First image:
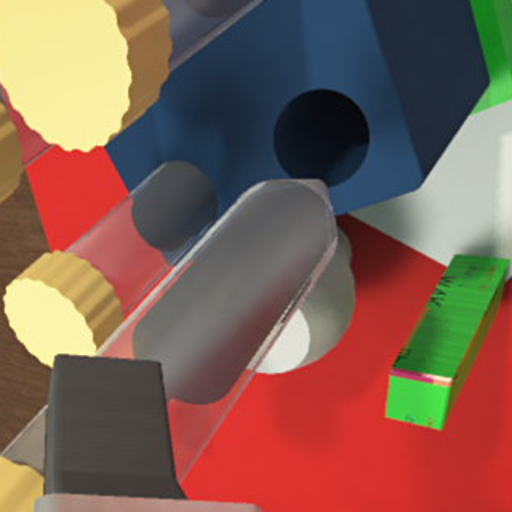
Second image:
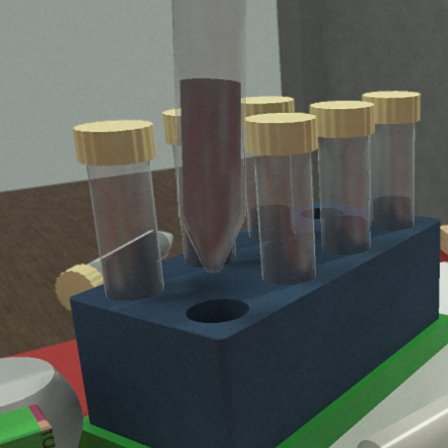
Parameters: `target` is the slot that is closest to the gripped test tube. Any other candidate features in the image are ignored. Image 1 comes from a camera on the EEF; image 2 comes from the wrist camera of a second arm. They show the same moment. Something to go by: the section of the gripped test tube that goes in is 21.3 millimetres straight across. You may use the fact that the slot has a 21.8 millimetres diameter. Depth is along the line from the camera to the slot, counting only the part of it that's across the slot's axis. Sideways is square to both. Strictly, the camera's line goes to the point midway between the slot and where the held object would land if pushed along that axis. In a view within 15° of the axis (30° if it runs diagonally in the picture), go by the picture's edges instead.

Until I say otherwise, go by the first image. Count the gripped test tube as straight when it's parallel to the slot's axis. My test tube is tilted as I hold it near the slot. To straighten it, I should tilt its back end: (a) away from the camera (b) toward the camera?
a

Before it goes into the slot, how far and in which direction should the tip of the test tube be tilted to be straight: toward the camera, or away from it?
4° toward the camera

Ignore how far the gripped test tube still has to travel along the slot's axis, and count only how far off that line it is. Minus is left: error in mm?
6.5 mm
